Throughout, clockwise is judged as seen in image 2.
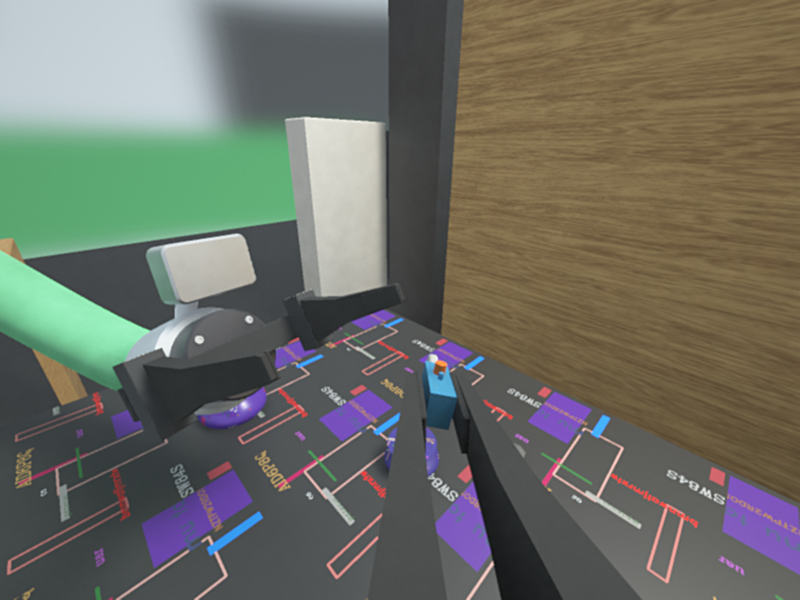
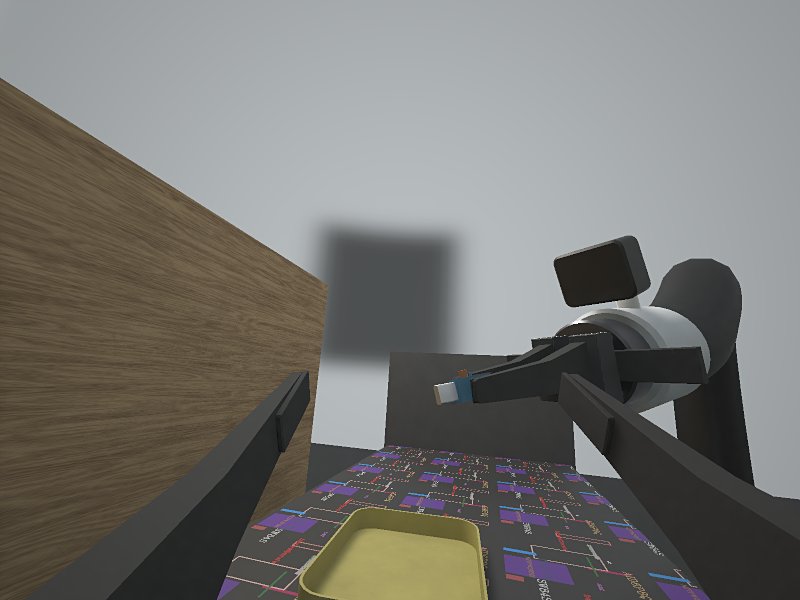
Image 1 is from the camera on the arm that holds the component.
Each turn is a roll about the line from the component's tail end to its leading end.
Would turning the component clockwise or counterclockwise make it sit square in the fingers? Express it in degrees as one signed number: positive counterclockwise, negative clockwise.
-11
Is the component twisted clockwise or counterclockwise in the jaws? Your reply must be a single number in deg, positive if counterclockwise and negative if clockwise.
11
